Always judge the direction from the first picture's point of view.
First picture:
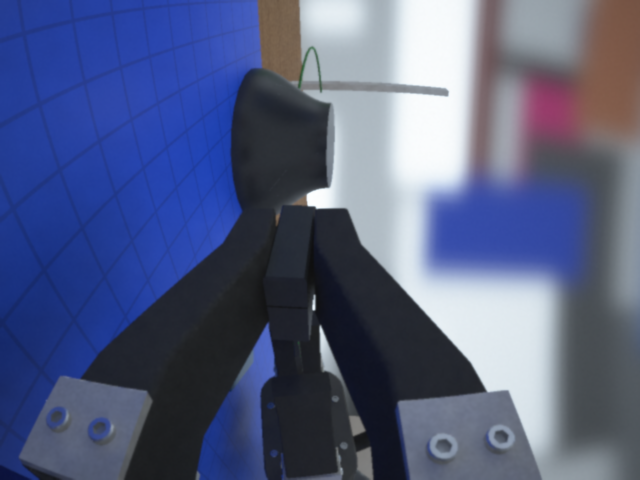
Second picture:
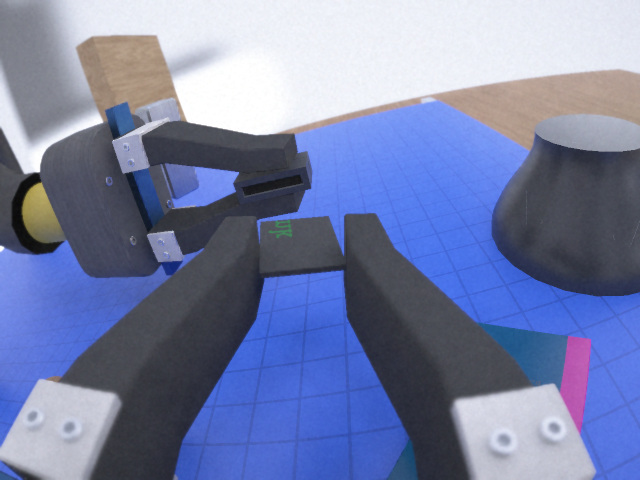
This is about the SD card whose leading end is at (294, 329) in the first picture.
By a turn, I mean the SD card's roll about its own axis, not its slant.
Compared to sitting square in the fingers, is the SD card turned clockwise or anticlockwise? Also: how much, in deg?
0 degrees
